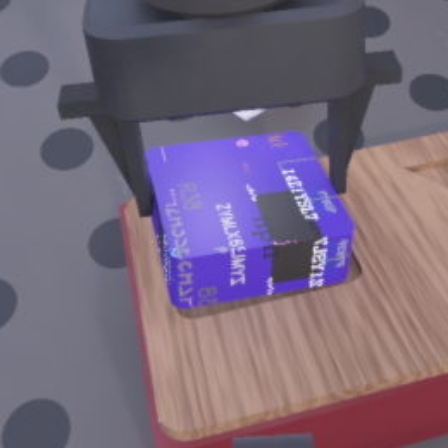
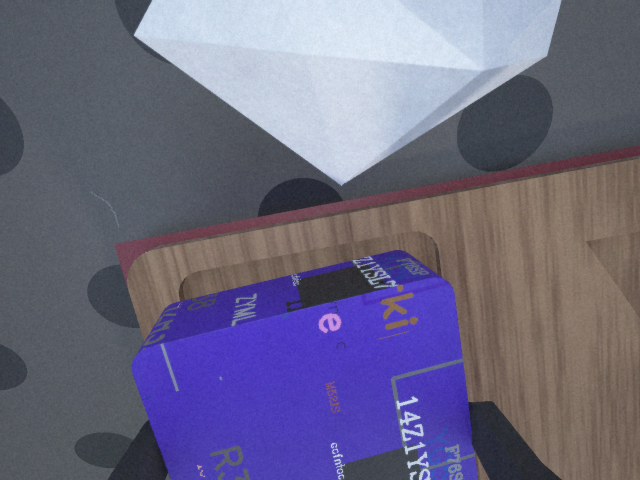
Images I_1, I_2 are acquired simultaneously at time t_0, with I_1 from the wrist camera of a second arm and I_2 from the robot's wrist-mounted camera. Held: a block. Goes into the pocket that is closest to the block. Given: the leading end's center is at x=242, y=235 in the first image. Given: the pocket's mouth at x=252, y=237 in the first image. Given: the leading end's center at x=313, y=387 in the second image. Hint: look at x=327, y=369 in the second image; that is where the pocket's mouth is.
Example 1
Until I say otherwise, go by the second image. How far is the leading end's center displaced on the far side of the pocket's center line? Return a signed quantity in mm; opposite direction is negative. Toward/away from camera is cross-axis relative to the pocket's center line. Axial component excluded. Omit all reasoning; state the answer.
2

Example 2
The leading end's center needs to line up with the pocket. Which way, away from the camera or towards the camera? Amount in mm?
2 mm towards

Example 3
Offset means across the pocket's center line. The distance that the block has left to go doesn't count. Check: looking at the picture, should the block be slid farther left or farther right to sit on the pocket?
Farther right

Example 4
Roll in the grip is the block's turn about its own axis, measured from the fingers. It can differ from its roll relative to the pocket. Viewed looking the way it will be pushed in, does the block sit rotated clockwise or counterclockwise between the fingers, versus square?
counterclockwise

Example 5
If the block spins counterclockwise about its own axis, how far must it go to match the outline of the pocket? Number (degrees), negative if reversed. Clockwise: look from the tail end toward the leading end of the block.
-1.1
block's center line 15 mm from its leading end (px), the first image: x=243, y=201
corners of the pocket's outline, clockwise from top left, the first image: x=153, y=203, x=311, y=170, x=367, y=278, x=179, y=322
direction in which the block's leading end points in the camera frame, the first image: [-0.05, 0.84, 0.54]
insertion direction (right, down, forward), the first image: [0.06, 0.84, 0.55]
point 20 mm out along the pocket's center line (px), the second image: x=331, y=422
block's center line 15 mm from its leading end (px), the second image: x=322, y=429
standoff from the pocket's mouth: 4 mm
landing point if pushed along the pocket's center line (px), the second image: x=313, y=379
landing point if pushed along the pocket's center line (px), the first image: x=243, y=243
